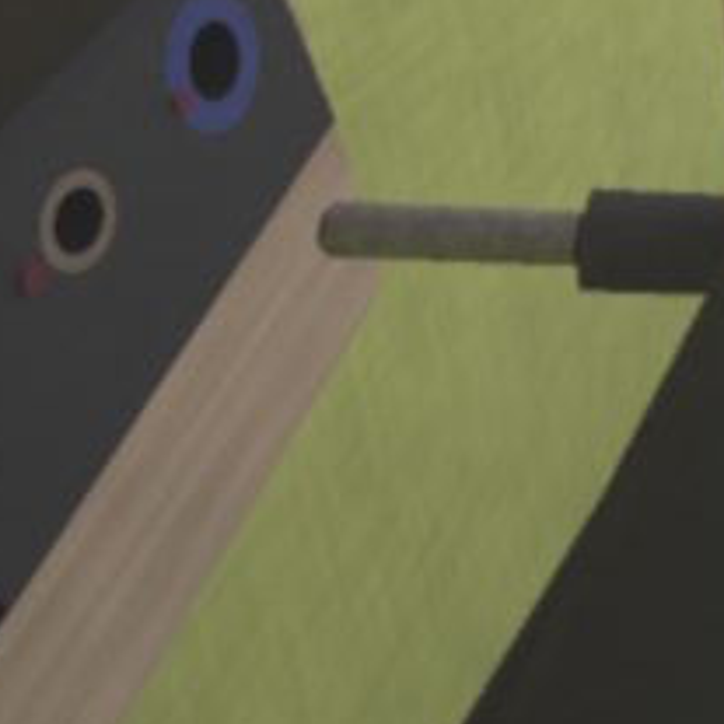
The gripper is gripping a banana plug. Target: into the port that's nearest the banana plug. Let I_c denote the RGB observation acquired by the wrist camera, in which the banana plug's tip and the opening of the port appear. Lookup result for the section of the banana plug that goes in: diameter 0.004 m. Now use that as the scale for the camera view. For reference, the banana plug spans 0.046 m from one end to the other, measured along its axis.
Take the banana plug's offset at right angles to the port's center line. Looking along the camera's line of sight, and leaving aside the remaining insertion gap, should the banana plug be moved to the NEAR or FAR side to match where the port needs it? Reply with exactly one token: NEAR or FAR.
NEAR

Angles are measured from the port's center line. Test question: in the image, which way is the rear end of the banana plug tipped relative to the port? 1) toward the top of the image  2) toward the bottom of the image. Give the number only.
2

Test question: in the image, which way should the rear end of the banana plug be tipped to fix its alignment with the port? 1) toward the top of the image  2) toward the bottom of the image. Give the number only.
1

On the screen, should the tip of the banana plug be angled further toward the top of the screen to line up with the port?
No

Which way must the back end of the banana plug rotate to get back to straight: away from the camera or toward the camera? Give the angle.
Toward the camera, 9.0°

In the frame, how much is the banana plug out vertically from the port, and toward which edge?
1.1 mm, toward the bottom edge
